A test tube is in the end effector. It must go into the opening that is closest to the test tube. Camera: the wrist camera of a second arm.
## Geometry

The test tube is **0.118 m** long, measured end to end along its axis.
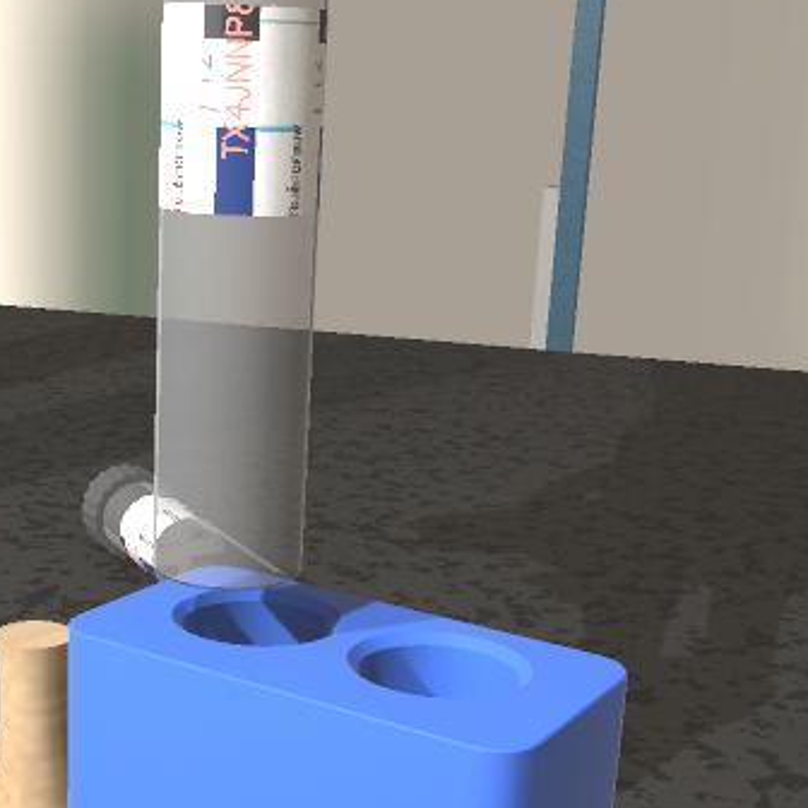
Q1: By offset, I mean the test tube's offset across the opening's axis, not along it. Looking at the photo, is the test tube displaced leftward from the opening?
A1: Yes
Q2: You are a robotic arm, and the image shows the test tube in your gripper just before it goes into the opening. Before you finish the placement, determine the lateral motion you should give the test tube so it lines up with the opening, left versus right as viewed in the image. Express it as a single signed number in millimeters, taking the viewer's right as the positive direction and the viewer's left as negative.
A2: +5.4 mm
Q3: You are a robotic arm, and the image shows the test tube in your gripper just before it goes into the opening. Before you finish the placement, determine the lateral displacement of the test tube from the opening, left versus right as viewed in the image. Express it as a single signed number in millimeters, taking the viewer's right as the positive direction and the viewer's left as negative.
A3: -5.4 mm
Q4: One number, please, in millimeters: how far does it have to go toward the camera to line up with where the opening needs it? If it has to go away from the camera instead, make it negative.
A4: -3.4 mm
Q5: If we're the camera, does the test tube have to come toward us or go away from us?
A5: away from us
